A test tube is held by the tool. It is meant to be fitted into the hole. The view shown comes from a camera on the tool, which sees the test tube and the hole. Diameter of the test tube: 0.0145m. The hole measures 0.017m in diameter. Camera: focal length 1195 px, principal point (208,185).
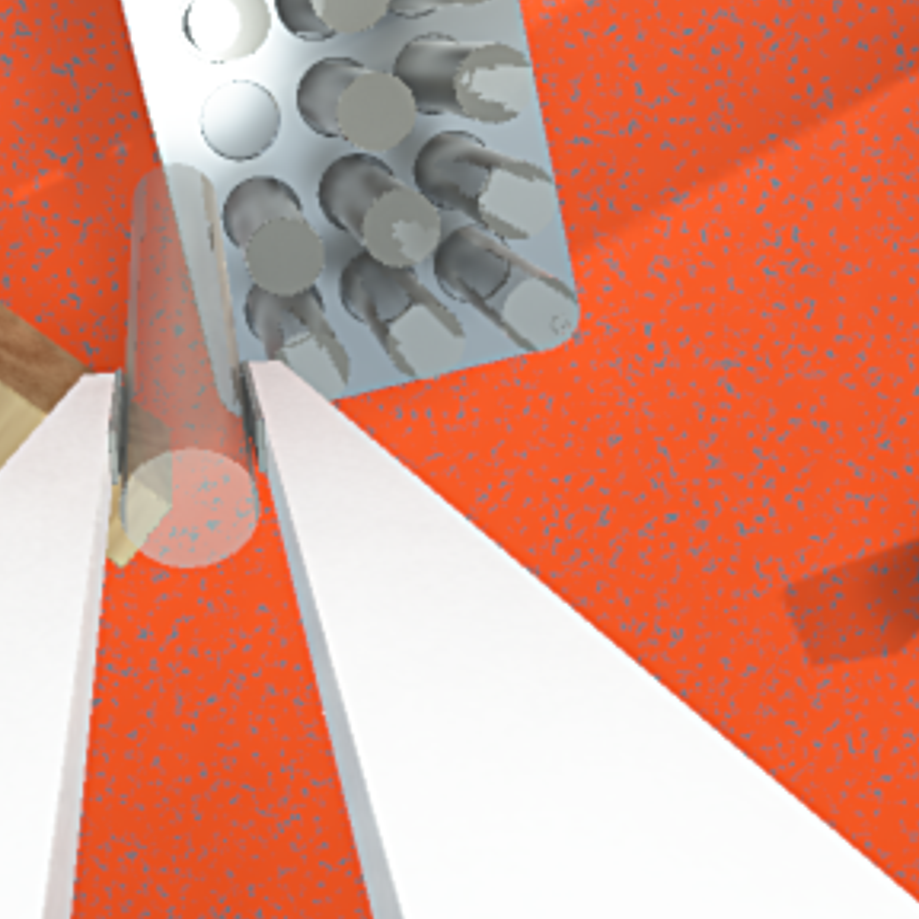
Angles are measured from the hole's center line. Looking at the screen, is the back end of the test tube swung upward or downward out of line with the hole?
downward
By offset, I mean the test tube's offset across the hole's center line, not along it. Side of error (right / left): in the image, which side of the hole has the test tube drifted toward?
Left
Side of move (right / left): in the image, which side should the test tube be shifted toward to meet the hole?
Right
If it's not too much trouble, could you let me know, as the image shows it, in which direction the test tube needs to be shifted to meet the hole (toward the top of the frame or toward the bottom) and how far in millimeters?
Toward the top of the frame, 9 mm
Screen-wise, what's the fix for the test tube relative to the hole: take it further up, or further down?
Take it further up on the screen.
